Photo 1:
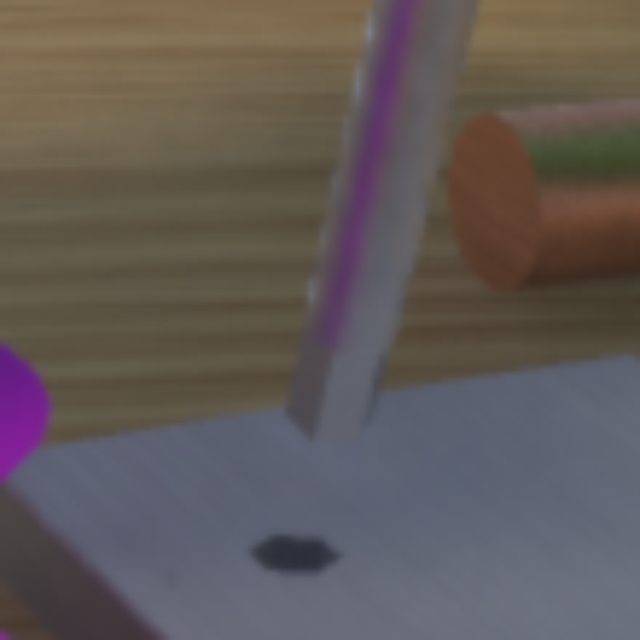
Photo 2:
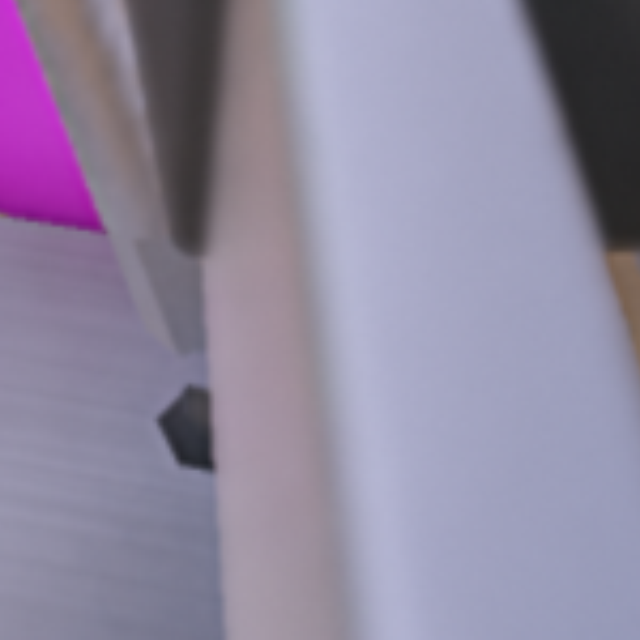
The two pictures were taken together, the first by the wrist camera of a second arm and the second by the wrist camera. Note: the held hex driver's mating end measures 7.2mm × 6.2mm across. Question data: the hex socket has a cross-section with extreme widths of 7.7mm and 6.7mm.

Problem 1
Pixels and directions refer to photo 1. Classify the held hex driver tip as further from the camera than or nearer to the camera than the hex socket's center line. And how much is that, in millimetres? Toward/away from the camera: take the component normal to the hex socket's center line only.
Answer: 0 mm
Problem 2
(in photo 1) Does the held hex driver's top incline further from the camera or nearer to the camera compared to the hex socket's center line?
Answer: Nearer
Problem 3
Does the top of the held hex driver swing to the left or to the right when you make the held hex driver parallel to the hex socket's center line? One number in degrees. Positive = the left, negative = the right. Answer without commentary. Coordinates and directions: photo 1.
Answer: 7
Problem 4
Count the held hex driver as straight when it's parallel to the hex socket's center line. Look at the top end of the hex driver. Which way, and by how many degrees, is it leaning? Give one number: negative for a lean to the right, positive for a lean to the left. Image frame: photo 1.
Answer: -7°
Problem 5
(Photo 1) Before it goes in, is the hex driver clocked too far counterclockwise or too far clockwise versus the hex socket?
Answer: counterclockwise
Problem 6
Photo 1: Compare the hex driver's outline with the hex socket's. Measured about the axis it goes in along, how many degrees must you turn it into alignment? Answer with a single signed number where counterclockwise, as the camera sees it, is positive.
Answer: -14 degrees
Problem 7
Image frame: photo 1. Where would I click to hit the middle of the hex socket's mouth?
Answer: [294, 554]
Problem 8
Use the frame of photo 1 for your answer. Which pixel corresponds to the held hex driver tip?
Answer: [328, 418]
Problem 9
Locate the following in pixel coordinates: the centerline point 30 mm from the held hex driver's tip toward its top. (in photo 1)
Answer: [398, 119]
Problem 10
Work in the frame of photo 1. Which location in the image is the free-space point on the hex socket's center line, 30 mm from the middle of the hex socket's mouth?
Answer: [311, 201]
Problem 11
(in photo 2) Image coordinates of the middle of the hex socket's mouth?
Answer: [212, 429]
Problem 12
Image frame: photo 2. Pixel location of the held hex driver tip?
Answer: [201, 319]
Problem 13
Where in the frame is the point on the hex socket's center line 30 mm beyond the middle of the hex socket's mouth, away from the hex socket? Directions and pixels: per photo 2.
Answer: [241, 90]
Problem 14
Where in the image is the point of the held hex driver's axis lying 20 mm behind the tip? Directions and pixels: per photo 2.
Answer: [104, 70]
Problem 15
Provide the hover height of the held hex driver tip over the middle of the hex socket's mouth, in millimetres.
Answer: 12 mm
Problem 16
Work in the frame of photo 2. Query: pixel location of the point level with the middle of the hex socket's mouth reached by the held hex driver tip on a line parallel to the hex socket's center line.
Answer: [191, 448]
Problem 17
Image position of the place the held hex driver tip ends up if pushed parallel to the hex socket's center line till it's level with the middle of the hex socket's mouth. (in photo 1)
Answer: [321, 556]
